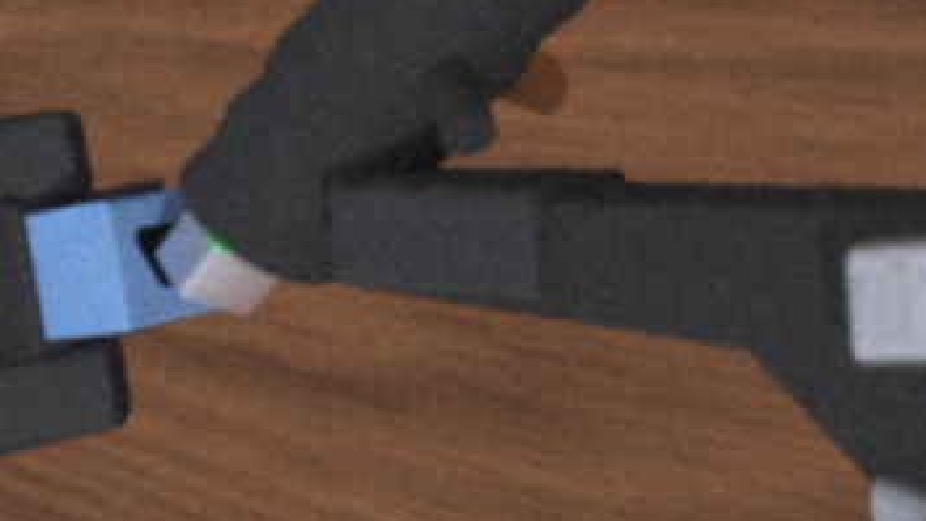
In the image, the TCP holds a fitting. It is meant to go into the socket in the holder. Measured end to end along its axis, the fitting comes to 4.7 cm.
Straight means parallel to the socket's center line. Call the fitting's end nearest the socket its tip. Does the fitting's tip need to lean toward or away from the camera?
It needs to lean toward the camera.

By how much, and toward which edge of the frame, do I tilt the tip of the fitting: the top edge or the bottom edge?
33° toward the top edge

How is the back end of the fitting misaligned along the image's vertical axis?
Tilted up

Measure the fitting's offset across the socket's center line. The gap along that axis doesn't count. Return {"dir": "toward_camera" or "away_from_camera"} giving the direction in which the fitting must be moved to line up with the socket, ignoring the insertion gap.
{"dir": "away_from_camera"}

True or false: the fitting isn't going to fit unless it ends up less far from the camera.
False

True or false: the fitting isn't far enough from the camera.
True

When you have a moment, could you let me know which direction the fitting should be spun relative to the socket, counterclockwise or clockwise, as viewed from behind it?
Counterclockwise

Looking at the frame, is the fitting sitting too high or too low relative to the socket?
Too low
